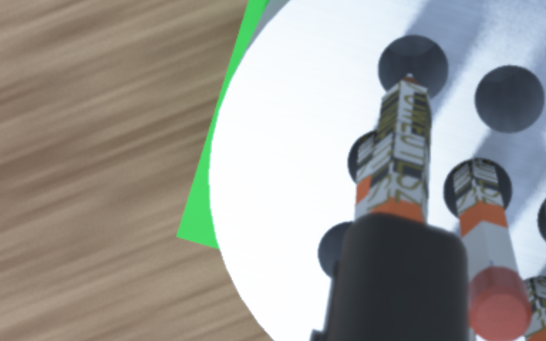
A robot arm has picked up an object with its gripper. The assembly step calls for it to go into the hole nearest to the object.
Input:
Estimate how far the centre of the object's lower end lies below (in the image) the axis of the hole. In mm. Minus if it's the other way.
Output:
1
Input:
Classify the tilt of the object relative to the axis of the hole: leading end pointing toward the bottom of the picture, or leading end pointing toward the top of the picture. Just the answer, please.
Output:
Up
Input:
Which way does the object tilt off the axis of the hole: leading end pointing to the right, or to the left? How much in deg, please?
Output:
3° right
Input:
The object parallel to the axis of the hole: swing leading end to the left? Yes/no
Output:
Yes
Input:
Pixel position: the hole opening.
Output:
[413, 69]
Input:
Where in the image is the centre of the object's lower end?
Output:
[409, 76]
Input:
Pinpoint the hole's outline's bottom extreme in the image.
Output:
[413, 104]
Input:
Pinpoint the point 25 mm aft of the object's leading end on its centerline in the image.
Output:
[404, 131]
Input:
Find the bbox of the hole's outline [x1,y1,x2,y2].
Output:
[377, 35, 448, 103]
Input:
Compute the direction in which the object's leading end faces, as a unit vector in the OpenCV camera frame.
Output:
[0.01, -0.34, 0.94]
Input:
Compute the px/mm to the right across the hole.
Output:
5.0
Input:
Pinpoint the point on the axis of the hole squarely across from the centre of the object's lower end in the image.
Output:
[413, 72]
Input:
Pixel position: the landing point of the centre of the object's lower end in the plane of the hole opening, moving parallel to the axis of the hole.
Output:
[409, 73]
